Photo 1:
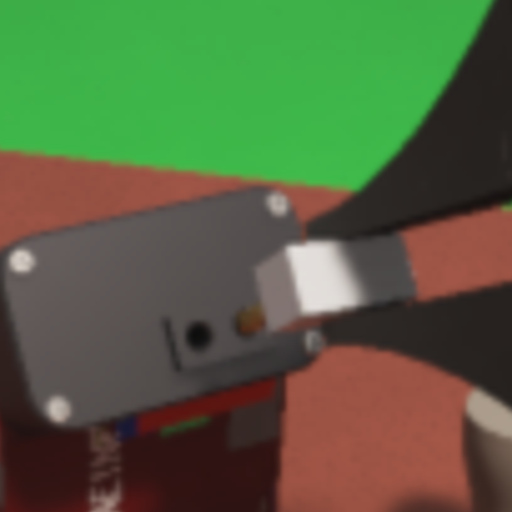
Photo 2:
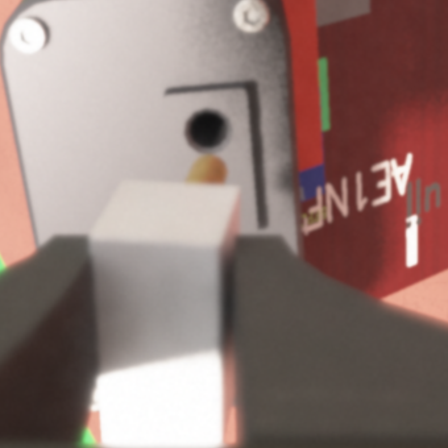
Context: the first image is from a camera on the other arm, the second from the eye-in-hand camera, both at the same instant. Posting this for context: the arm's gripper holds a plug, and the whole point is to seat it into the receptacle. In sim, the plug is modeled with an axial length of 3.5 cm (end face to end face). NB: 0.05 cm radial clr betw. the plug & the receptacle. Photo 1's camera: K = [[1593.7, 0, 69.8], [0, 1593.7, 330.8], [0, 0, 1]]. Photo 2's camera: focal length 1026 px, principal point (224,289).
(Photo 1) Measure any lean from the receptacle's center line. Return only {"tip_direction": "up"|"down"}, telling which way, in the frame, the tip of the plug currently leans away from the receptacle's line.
{"tip_direction": "down"}

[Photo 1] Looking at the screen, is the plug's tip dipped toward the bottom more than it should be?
Yes

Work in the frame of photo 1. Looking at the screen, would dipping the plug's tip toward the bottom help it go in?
No

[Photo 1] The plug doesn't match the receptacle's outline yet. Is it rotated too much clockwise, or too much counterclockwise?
It's rotated too much clockwise.

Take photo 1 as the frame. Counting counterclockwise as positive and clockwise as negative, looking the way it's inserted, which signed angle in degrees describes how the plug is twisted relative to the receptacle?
-5°

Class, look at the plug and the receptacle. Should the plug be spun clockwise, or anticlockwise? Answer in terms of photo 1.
anticlockwise

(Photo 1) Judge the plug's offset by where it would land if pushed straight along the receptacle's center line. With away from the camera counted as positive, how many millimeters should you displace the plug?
-1.7 mm

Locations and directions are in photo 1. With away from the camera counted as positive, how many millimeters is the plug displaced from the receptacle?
1.7 mm

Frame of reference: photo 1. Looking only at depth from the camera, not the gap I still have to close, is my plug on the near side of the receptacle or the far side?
It's on the far side.
